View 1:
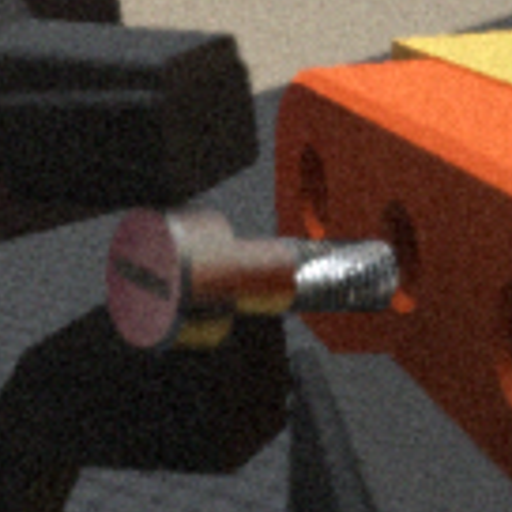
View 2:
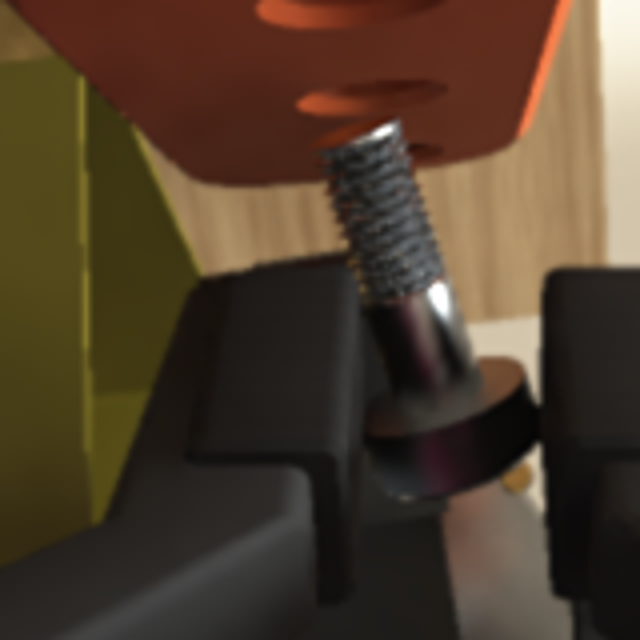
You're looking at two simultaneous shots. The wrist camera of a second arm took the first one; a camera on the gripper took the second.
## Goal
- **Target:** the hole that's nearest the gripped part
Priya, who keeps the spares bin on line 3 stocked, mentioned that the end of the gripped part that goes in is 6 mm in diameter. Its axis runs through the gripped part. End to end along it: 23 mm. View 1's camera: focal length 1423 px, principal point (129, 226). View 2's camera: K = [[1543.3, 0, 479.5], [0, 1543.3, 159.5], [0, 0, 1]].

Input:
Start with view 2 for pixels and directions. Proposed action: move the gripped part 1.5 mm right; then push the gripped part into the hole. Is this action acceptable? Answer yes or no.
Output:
No. Swing the gripped part's back end 11.5° left and 19.8° toward the camera, pivoting on its tip. Then make that move, and push it straight in.
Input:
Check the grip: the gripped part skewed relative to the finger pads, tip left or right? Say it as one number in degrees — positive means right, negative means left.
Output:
-17.0
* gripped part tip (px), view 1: (375, 275)
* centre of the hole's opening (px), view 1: (398, 256)
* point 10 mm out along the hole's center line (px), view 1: (280, 268)
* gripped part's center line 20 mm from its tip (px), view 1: (172, 277)
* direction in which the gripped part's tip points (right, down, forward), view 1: [0.85, 0.01, 0.53]
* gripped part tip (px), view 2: (353, 131)
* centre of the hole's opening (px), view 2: (373, 97)
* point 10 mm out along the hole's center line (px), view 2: (392, 257)
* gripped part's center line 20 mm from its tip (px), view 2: (450, 424)
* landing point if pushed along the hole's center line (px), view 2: (349, 100)
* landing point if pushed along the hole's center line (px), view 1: (398, 273)
